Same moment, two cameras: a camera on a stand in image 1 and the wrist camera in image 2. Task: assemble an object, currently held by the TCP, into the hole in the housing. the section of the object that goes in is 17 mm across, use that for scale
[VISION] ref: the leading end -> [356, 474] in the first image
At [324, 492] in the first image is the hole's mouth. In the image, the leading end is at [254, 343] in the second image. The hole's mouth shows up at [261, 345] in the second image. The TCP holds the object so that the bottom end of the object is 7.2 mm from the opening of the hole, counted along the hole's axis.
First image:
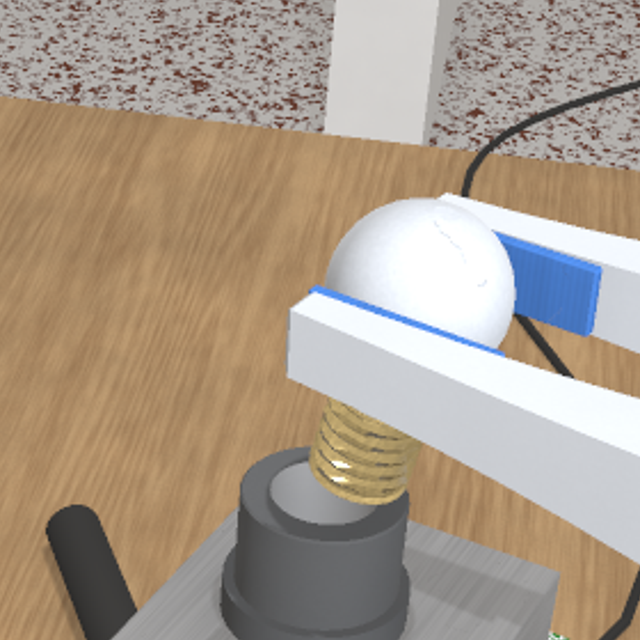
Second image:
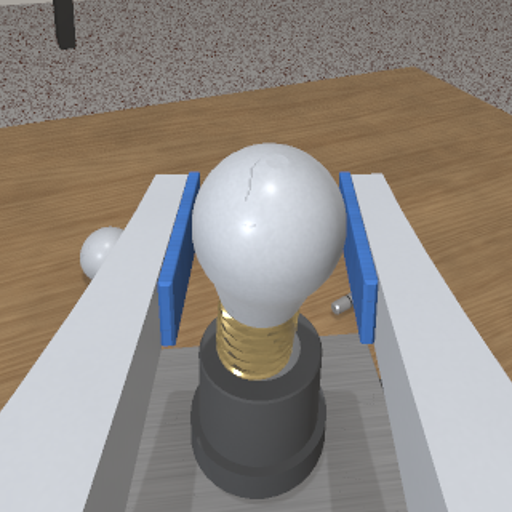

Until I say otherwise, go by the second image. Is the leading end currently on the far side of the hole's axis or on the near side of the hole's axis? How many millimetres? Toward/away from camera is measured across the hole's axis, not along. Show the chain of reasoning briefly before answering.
The second image: leading end at [254, 343], hole at [261, 345]
The first image: leading end at [356, 474], hole at [324, 492]
Let g be the gap along the axis, d the offset away from the second image's camera, and s the offset to the right in the second image
s ≈ -1.5 mm
In the second image it looks 0.4 mm out along the axis: 0.7 g + 0.72 d + 0.01 s = 0.4
In the first image it looks 4.8 mm across the axis (right is positive): -0.88 d + 0.48 s = 4.8
Solving: g = 7.0 mm, d = -6.3 mm
Answer: 6.3 mm to the near side
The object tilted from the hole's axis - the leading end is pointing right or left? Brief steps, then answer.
Leading end at [254, 343]
30 mm back along its center line: [266, 242]
If it were straight, that would be at [257, 224]
The difference has a component of 9.9 px right
At about 5.08 px/mm, that's 9.9 / 5.08 = 1.9 mm
Its rear end leans asin(1.9 / 30) = 4° that way, so its leading end points left
Answer: left
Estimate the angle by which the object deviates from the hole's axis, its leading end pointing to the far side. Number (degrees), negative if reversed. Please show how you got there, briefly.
If it were straight, the object would be seen about 44° from end-on
It's seen about 35° from end-on
Its rear end leans 44 - 35 = 9° to the near side, so its leading end points to the far side
Answer: +9
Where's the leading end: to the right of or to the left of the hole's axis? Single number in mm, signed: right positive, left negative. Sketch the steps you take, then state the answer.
Leading end at [254, 343], hole at [261, 345]
Gap along the axis ≈ 7.2 mm
Pushed straight in, it lands at [253, 369]
Its miss has a component of 6.8 px left
Scale that way ≈ 4.44 px/mm
Offset = 6.8 / 4.44 = 1.5 mm
Answer: -1.5
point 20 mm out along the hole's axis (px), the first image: [335, 390]
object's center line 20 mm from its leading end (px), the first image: [390, 375]
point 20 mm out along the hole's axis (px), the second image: [263, 273]
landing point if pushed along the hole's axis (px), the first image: [352, 510]
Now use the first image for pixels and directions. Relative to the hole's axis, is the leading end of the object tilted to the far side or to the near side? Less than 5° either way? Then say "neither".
neither
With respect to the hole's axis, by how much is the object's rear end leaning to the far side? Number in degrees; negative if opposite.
-1
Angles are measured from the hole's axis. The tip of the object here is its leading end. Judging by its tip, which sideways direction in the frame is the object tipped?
Left
